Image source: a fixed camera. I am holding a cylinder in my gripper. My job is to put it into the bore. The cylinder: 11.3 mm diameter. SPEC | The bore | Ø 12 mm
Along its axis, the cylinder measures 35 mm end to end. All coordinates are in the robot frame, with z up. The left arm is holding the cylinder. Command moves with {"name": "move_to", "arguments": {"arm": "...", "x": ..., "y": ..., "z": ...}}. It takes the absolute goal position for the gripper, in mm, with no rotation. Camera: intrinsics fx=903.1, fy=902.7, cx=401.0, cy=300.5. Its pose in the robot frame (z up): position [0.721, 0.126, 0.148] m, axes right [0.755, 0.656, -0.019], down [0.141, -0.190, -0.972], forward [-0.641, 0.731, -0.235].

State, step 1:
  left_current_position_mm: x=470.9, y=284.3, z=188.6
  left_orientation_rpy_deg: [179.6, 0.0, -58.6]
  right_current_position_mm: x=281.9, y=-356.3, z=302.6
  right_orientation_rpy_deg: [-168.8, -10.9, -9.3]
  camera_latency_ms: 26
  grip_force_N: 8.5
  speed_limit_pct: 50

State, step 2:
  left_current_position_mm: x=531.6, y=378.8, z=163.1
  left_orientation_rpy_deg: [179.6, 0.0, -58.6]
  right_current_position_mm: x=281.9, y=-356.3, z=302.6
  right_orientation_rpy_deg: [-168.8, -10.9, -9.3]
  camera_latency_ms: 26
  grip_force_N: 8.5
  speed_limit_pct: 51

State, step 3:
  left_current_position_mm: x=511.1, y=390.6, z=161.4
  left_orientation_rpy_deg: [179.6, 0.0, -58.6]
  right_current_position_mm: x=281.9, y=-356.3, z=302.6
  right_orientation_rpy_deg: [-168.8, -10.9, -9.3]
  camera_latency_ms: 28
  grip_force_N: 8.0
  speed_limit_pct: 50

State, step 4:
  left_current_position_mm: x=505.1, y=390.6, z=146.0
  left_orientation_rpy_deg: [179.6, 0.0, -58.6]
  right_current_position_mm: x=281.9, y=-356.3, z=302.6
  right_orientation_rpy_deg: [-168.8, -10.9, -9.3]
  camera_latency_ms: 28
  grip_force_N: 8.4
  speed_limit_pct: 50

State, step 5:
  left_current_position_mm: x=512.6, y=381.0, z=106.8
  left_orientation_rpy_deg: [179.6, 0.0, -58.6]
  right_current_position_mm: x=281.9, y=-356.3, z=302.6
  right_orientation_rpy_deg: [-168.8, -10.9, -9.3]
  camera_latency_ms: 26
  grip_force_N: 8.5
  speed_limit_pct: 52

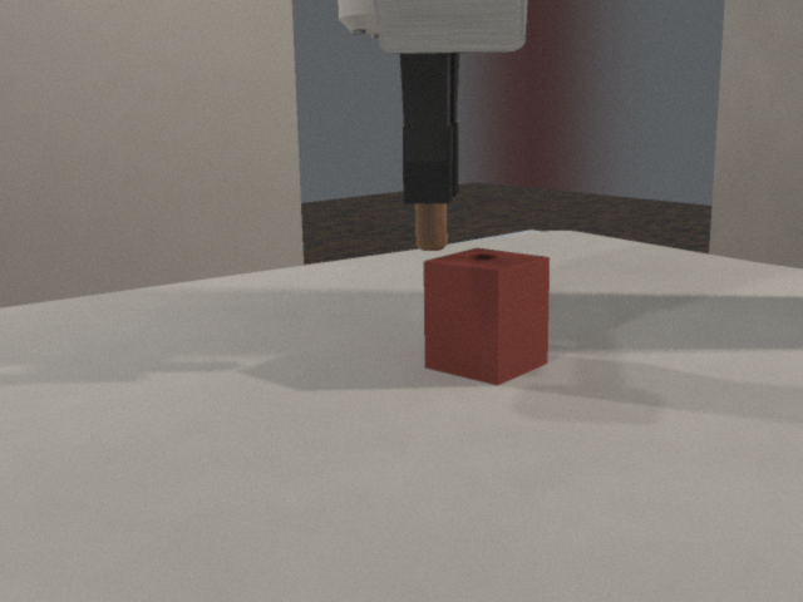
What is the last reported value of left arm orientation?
[179.6, 0.0, -58.6]
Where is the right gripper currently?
x=281.9, y=-356.3, z=302.6
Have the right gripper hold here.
{"name": "move_to", "arguments": {"arm": "right", "x": 281.9, "y": -356.3, "z": 302.6}}
